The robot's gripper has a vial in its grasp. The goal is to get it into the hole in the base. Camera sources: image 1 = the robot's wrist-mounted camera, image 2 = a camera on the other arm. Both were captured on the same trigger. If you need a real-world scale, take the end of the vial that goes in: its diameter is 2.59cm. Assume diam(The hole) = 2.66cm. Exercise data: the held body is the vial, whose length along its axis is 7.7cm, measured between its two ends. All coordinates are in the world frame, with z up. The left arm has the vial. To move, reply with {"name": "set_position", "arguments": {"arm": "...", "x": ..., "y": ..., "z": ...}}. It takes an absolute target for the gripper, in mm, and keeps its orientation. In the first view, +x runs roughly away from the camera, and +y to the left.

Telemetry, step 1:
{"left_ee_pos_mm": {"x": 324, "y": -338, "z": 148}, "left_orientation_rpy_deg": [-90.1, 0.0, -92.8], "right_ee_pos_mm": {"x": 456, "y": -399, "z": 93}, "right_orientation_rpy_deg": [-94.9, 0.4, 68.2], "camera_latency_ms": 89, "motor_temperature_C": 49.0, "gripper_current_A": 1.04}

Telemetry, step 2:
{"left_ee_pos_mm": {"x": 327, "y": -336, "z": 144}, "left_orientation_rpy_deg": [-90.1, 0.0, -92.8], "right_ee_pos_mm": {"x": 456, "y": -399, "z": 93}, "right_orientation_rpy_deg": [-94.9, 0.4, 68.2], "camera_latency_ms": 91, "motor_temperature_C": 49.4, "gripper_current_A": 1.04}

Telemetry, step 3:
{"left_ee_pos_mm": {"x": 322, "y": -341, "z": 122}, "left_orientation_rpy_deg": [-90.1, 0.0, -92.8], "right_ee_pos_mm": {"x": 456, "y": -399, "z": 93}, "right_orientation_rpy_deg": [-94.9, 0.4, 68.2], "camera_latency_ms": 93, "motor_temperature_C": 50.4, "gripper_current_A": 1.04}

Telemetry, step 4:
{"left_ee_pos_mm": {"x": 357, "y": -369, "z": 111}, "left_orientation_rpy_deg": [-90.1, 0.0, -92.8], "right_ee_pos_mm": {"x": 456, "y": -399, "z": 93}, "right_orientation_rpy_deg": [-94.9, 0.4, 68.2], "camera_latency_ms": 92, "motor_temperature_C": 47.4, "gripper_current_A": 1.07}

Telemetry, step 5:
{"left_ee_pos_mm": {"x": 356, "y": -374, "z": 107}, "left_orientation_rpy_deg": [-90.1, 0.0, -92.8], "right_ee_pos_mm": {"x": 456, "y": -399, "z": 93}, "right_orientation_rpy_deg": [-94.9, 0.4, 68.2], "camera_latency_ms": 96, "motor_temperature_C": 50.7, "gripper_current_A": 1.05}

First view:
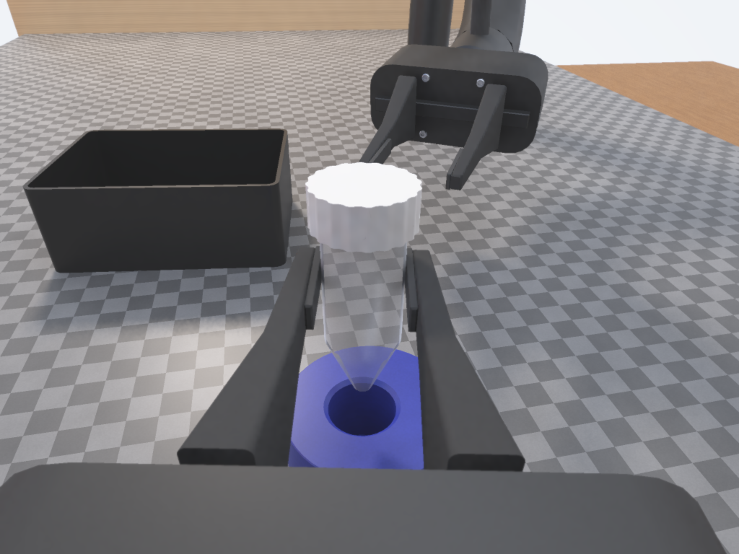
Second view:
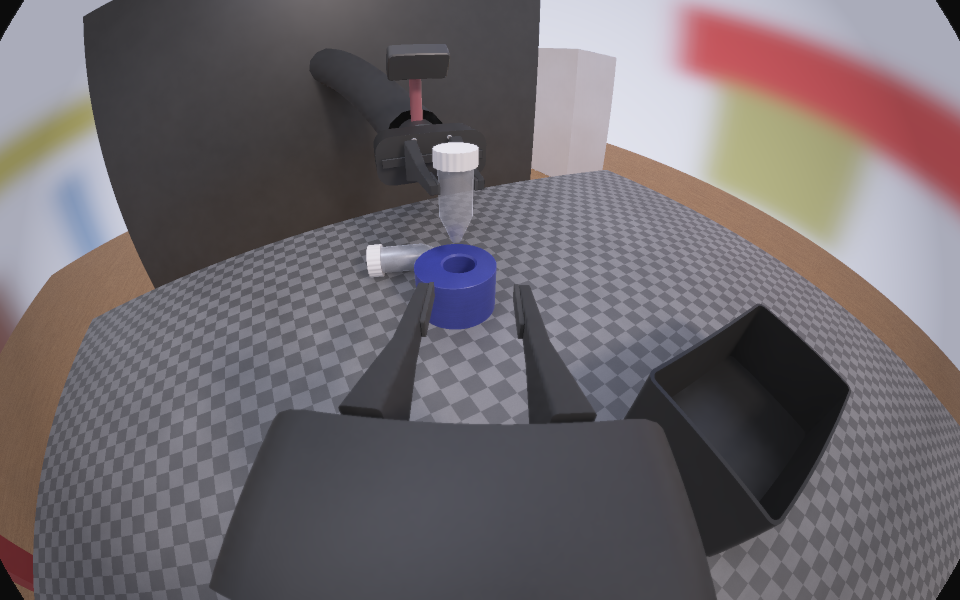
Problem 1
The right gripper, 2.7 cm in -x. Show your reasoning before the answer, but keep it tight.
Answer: Now at {"x": 456, "y": -399, "z": 93}
Move by {"x": -27, "y": 0, "z": 0}
x: 456 - 27 = 429
y: -399 + 0 = -399
z: 93 + 0 = 93
=> {"name": "set_position", "arguments": {"arm": "right", "x": 429, "y": -399, "z": 93}}

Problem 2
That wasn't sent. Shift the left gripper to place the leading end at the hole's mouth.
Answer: {"name": "set_position", "arguments": {"arm": "left", "x": 362, "y": -374, "z": 90}}
